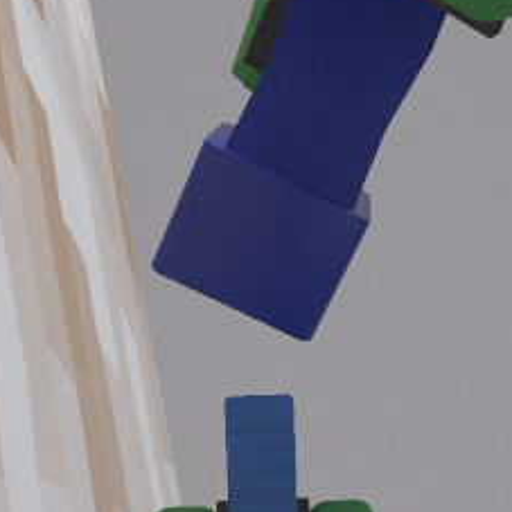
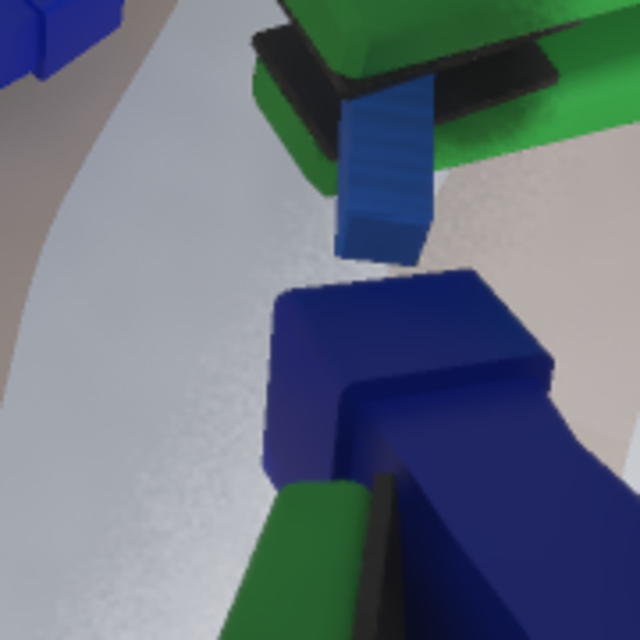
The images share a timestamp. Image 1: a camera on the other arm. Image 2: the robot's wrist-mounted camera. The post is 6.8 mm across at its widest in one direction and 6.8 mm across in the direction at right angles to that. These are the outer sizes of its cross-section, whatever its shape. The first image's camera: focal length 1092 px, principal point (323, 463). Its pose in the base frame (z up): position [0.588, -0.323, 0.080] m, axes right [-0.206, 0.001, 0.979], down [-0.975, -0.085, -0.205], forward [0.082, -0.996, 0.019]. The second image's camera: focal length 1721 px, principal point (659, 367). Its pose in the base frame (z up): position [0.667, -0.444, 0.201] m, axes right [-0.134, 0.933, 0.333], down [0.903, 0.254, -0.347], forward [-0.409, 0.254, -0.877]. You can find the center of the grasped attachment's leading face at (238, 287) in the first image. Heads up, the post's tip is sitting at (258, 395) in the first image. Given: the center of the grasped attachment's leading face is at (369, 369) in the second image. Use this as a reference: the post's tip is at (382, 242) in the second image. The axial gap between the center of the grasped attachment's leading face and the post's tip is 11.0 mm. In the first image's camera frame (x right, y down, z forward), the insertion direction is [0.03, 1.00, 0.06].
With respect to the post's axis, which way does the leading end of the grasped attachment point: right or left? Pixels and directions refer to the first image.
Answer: Left
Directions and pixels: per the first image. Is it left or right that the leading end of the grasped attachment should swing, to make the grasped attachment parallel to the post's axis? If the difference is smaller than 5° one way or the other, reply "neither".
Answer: Right
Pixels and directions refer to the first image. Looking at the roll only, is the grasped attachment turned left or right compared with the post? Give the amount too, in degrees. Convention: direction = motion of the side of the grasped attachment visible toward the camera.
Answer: 1° left
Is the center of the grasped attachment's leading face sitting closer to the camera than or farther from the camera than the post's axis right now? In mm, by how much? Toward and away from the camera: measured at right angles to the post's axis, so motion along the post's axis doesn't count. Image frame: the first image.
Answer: 0.5 mm farther
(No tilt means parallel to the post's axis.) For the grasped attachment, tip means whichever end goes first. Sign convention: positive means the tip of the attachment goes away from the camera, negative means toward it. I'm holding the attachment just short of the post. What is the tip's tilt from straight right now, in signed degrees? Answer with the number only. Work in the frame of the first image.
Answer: 23
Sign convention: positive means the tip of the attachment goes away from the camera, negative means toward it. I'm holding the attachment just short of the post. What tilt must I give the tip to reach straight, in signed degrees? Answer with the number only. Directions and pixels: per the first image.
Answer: -23
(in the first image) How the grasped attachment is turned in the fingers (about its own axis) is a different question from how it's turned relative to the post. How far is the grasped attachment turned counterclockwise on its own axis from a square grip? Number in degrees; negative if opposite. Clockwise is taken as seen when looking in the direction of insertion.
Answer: -12
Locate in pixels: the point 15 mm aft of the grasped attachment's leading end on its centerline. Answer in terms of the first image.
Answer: (302, 148)
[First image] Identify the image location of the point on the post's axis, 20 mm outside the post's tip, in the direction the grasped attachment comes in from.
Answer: (251, 194)
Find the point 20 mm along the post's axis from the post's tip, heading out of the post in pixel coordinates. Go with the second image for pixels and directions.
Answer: (376, 464)
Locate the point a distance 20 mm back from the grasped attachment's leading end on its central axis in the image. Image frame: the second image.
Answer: (482, 521)
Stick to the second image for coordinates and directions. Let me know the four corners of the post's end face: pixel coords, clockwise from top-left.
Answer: (351, 216), (426, 226), (412, 267), (340, 258)
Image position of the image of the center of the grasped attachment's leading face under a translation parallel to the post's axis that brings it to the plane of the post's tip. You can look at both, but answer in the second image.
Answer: (373, 252)
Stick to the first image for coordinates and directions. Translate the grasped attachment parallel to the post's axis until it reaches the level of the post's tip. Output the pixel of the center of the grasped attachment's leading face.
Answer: (243, 396)
